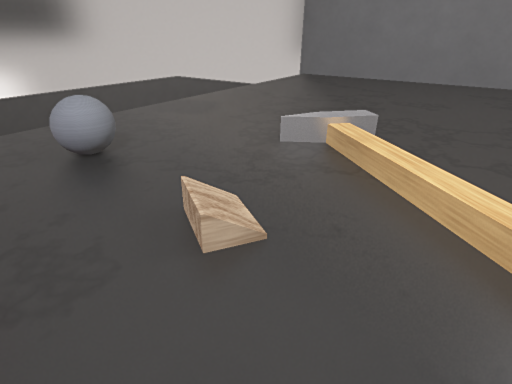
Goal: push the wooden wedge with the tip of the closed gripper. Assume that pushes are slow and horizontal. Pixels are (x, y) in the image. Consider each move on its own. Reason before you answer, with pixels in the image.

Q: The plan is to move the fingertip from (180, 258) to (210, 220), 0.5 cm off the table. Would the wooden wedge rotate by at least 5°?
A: Center of mass: (214, 212)
The line of the push goes through the center of mass.
The fingertip meets that side 52° from head-on, so it slides along it, and the force ends up right of the center of mass.
That turns it counterclockwise.
Answer: Yes.

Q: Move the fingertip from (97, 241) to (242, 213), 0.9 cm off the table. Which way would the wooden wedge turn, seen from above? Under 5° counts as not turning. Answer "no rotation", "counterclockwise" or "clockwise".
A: Center of mass: (214, 212)
Looking along the push, its line passes 0.9 cm right of the center of mass.
Pushing on the right turns it counterclockwise.
Answer: counterclockwise

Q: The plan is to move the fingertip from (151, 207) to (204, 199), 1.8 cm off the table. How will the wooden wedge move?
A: Center of mass: (214, 212)
Looking along the push, its line passes 0.1 cm right of the center of mass.
That leaves almost no lever to turn it.
Answer: It slides along with almost no turn.

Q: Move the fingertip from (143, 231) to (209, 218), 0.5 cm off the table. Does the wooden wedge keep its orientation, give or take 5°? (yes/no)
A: Center of mass: (214, 212)
The line of the push goes through the center of mass.
That leaves almost no lever to turn it.
Answer: yes

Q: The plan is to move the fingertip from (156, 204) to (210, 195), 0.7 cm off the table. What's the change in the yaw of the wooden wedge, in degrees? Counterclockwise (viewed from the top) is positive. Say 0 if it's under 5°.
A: Center of mass: (214, 212)
Looking along the push, its line passes 2.5 cm left of the center of mass.
Pushing on the left turns it clockwise.
Answer: -44

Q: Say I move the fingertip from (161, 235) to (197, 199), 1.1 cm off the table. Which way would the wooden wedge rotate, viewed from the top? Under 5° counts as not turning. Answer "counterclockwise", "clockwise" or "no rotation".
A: Center of mass: (214, 212)
Looking along the push, its line passes 1.3 cm left of the center of mass.
Pushing on the left turns it clockwise.
Answer: clockwise

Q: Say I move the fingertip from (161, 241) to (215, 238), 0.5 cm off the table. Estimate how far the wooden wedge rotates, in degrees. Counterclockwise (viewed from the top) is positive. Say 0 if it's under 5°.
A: Center of mass: (214, 212)
Looking along the push, its line passes 2.3 cm right of the center of mass.
Pushing on the right turns it counterclockwise.
Answer: 29
